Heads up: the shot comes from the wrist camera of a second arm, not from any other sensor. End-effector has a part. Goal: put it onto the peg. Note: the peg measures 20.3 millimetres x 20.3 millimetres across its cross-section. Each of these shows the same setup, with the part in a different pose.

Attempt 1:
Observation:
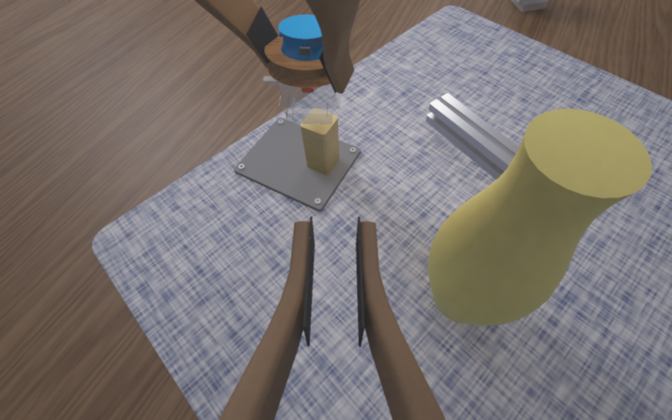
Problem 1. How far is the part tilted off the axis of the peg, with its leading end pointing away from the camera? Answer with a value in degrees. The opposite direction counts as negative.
-4.3
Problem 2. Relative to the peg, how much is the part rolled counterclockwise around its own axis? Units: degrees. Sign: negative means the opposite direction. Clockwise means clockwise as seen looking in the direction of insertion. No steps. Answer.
27.8
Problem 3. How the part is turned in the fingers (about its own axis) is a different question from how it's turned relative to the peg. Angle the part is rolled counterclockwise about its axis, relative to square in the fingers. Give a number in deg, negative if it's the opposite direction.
27.8
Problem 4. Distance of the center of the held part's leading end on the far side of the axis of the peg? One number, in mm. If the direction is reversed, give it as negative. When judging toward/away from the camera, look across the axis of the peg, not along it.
-3
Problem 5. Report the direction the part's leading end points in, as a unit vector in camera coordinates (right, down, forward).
[-0.01, 0.59, 0.80]

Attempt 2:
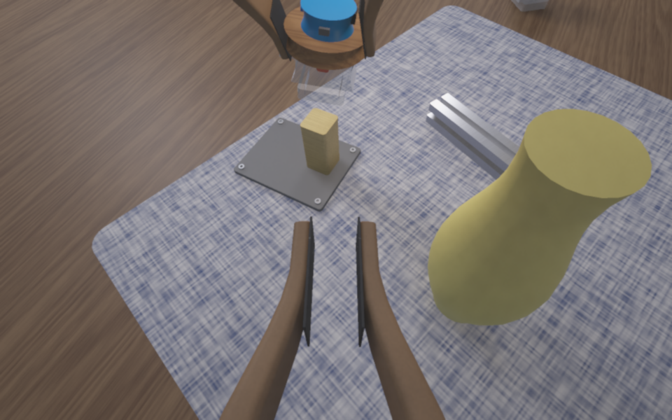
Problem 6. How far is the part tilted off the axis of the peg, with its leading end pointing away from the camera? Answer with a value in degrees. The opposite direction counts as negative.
3.6
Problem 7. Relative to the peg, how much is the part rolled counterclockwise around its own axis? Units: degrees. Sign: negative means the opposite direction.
20.5
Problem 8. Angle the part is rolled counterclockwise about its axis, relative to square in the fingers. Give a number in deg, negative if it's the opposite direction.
-0.4
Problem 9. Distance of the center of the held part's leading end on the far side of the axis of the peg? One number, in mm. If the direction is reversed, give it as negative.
7
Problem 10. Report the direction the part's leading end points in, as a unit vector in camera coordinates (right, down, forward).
[-0.08, 0.48, 0.87]

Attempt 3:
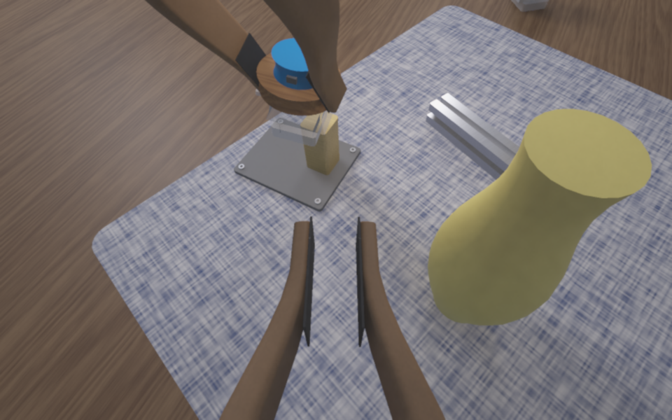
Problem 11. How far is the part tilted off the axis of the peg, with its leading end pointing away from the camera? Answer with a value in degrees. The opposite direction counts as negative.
3.3
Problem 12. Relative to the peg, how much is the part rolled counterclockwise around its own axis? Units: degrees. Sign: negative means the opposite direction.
13.5
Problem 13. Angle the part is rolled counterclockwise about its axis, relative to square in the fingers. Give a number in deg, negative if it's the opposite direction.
13.7
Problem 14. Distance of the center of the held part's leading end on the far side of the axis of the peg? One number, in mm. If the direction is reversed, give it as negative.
-9
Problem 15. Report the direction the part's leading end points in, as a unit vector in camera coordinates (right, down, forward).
[-0.08, 0.49, 0.87]

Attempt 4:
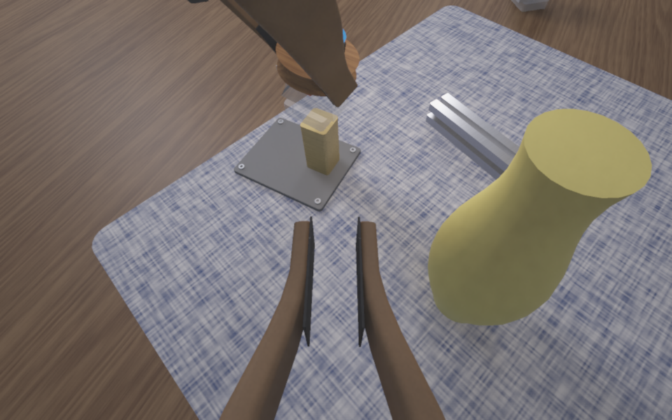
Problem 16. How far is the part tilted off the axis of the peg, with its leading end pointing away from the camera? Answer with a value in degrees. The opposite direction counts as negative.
2.6
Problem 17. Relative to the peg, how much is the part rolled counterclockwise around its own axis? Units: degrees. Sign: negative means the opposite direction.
-1.1
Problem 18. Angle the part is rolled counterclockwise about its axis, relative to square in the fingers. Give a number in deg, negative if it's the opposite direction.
19.8
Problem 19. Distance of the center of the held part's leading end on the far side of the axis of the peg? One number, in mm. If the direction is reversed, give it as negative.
-3
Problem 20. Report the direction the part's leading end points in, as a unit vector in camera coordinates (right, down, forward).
[-0.10, 0.50, 0.86]

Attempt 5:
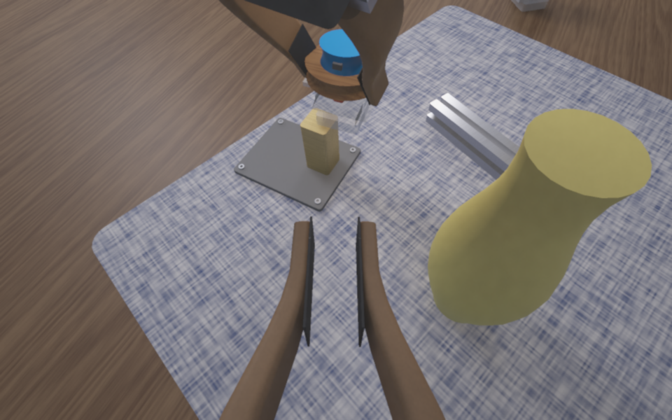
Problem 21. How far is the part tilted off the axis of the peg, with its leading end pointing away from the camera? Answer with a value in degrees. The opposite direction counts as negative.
-0.4
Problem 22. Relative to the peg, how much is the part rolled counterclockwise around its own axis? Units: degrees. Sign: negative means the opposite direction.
9.0
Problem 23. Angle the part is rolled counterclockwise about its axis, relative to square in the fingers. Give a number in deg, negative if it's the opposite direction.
12.8
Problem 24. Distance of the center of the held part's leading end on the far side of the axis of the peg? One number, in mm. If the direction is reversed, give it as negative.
2
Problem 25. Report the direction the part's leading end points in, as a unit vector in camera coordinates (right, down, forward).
[0.00, 0.53, 0.85]

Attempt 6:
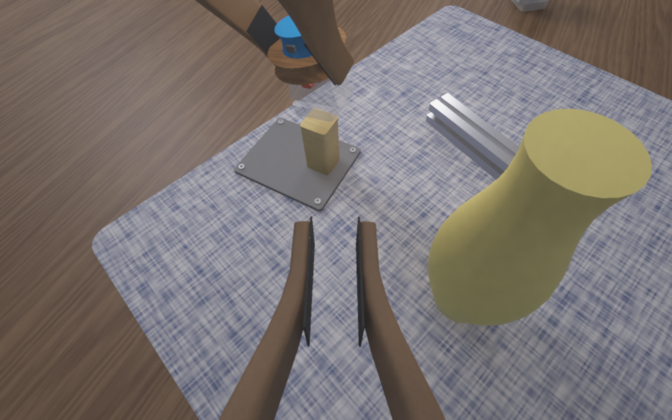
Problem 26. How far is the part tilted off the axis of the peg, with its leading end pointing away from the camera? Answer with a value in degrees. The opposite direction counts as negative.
-4.7
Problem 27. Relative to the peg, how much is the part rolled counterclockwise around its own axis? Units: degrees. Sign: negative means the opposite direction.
-0.6
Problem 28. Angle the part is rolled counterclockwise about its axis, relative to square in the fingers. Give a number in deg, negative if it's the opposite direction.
8.9
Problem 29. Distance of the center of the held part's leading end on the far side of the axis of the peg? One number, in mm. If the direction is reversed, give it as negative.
1
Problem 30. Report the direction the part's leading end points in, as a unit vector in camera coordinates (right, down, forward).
[0.23, 0.57, 0.79]

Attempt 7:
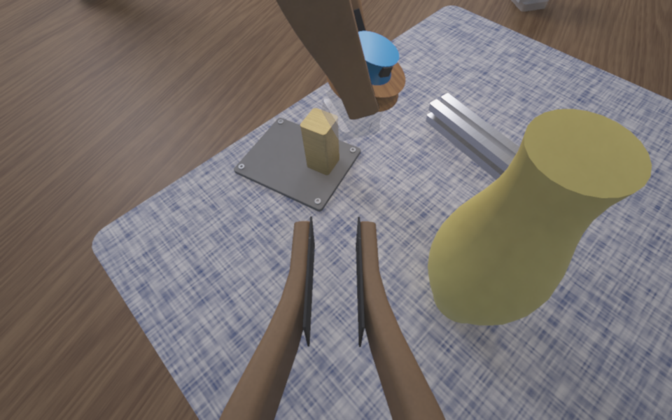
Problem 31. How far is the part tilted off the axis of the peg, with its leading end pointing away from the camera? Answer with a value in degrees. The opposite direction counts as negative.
0.8
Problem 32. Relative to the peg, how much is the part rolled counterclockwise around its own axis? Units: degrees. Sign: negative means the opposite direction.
-34.5
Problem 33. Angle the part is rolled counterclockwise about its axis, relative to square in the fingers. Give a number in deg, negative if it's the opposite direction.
27.9
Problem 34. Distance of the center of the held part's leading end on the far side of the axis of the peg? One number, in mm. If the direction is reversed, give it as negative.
-10
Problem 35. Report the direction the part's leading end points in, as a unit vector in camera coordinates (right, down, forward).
[-0.23, 0.51, 0.83]

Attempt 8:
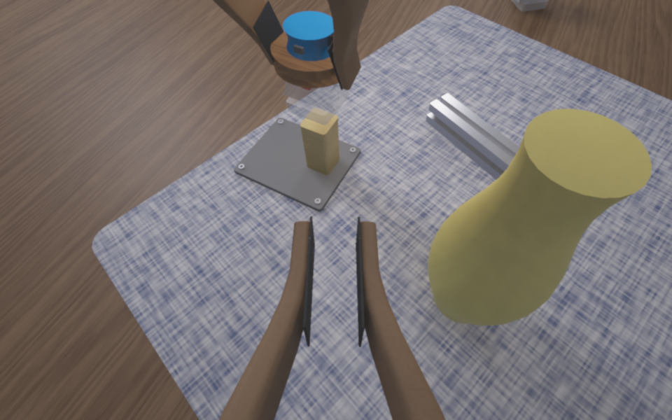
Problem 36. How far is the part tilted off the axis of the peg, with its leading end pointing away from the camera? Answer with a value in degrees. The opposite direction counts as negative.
0.0
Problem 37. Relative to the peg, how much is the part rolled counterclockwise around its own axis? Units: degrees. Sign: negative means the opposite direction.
0.0
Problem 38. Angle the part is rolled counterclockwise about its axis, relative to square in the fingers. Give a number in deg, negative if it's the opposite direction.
0.0
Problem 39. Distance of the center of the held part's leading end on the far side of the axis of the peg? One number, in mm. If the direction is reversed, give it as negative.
0
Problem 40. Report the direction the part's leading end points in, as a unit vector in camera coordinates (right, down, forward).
[0.03, 0.53, 0.85]
